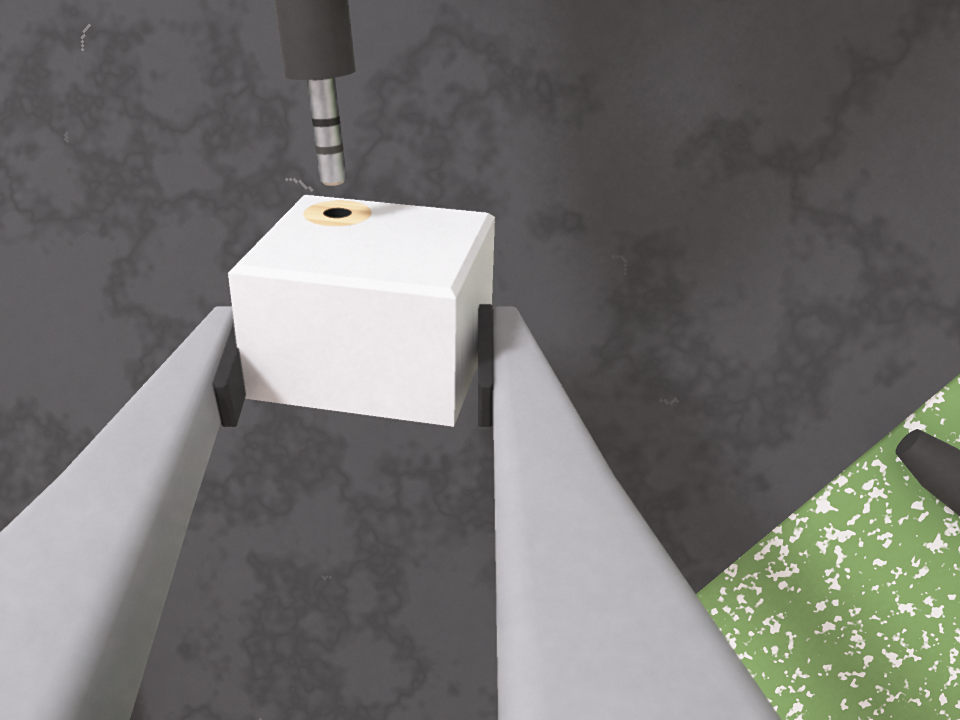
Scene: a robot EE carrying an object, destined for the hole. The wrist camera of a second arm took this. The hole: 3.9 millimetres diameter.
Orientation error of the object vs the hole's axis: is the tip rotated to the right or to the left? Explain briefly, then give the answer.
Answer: Tip at (333, 183)
20 mm back along its center line: (314, 22)
If it were straight, that would be at (324, 24)
The difference has a component of 10.9 px to the left
At about 8.35 px/mm, that's 10.9 / 8.35 = 1.3 mm
Its rear end leans asin(1.3 / 20) = 4° that way, so its tip points to the right
Answer: right
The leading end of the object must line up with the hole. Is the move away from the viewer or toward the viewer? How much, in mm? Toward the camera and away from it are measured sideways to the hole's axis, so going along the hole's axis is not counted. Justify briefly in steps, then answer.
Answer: Tip at (333, 183), hole at (337, 213)
Gap along the axis ≈ 5.4 mm
Pushed straight in, it lands at (336, 221)
Its miss has a component of 8.1 px toward the viewer
Scale that way ≈ 2.86 px/mm
Offset = 8.1 / 2.86 = 2.8 mm
Answer: away, 2.8 mm
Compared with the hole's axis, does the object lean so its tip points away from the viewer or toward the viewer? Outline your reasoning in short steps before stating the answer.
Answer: Tip at (333, 183)
20 mm back along its center line: (314, 22)
If it were straight, that would be at (324, 24)
The difference has a component of 3.4 px away from the viewer
At about 1.79 px/mm, that's 3.4 / 1.79 = 1.9 mm
Its rear end leans asin(1.9 / 20) = 5° that way, so its tip points toward the viewer
Answer: toward
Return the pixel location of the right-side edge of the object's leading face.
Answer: (343, 182)
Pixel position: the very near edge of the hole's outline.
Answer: (337, 218)
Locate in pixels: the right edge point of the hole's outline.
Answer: (352, 212)
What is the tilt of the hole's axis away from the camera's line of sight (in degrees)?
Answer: 68 degrees
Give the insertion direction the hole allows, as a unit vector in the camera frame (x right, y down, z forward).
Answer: [-0.02, 0.86, 0.52]
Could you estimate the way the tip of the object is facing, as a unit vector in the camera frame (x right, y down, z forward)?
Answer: [0.05, 0.90, 0.44]
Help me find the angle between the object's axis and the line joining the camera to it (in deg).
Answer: 75 degrees
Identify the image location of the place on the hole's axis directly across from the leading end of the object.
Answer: (335, 175)
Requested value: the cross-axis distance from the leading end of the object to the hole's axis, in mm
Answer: 2.9 mm
